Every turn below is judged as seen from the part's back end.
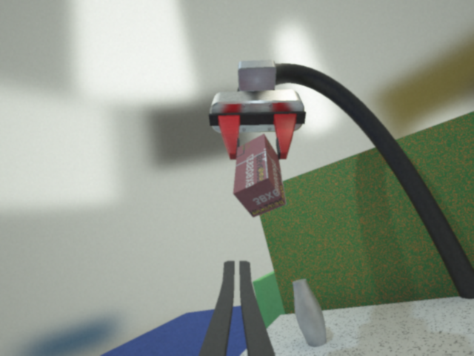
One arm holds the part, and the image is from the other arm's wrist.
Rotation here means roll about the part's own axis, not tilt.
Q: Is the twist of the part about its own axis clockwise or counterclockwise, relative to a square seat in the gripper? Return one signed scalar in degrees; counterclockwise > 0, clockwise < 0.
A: -30
